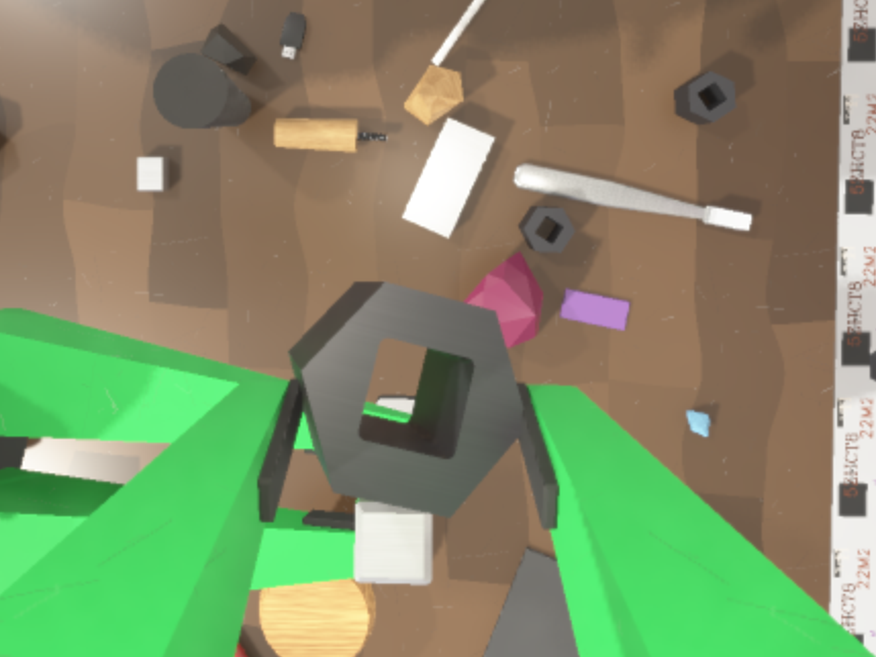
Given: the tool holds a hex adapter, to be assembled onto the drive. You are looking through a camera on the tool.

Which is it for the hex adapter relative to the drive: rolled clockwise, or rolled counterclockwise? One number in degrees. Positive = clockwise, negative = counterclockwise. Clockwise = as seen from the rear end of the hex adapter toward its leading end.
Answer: 14
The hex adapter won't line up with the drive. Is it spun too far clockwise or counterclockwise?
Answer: It's spun 14° too far clockwise.
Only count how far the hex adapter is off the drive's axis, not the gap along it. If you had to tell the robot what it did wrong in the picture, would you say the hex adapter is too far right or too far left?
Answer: I'd say it's too far left.
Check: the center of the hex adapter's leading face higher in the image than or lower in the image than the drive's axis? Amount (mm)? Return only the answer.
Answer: Higher, 28.0 mm
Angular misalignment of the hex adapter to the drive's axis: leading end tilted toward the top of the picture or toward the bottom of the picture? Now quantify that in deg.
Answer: 0 deg
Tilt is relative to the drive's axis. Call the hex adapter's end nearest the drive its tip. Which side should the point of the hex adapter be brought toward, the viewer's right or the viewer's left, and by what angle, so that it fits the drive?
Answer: The viewer's right, 13°
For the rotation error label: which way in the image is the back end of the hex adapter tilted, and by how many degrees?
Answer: Right, 13°
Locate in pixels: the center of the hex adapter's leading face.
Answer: [380, 373]
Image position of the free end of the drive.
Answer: [392, 545]
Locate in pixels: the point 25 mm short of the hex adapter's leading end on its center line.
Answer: [417, 398]
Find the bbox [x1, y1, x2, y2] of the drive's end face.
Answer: [360, 510, 425, 580]
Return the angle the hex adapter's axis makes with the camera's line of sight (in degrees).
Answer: 13 deg
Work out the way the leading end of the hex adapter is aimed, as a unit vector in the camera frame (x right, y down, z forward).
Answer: [-0.18, 0.12, 0.98]
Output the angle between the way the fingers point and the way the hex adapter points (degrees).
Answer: 24 deg
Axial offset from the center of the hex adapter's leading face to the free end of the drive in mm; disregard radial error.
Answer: 4.8 mm
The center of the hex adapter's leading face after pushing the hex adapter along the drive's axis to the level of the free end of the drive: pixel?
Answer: [381, 370]
